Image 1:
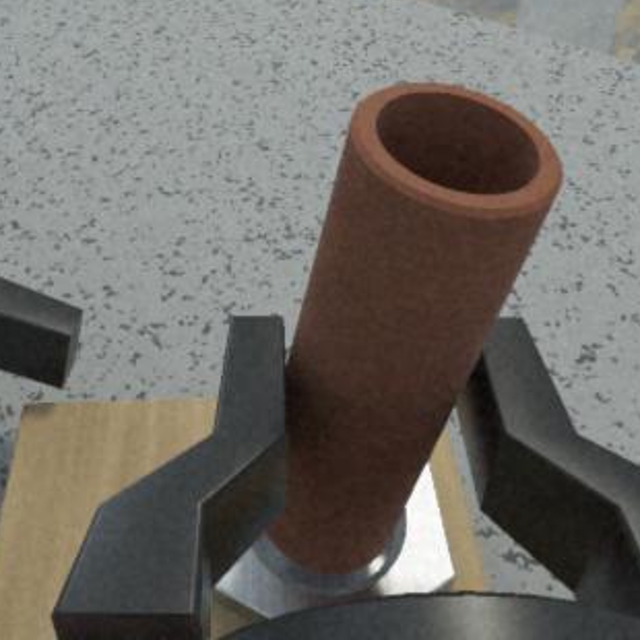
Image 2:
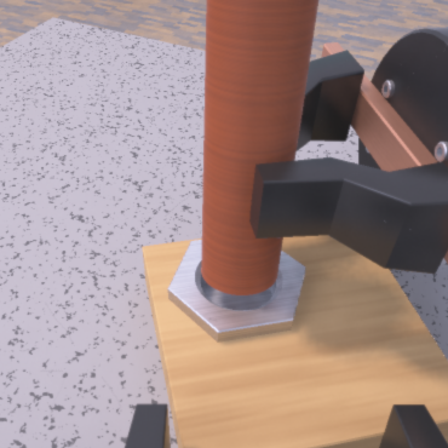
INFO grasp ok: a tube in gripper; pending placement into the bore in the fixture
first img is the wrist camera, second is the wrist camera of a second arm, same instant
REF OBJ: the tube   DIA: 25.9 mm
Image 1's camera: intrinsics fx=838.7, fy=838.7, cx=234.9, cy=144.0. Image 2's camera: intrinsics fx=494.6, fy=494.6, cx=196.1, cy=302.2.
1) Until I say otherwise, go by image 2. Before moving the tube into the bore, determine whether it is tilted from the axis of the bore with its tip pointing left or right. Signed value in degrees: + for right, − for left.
1

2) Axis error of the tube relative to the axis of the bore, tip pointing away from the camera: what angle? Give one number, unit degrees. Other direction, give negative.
-8

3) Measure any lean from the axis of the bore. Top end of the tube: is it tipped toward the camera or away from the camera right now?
away
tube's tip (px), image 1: (324, 501)
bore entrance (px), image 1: (324, 511)
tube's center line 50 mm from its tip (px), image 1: (390, 322)
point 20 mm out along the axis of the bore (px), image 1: (330, 447)
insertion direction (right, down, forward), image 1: [0.01, 0.80, 0.60]
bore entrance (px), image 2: (238, 277)
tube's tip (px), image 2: (239, 270)
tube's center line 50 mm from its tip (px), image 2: (251, 125)
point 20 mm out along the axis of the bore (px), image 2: (243, 233)
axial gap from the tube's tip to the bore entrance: 3.3 mm
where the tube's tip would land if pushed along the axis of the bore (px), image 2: (238, 277)
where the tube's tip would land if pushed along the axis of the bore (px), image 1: (323, 511)

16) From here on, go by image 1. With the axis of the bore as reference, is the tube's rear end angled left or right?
right

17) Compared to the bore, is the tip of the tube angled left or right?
Left.
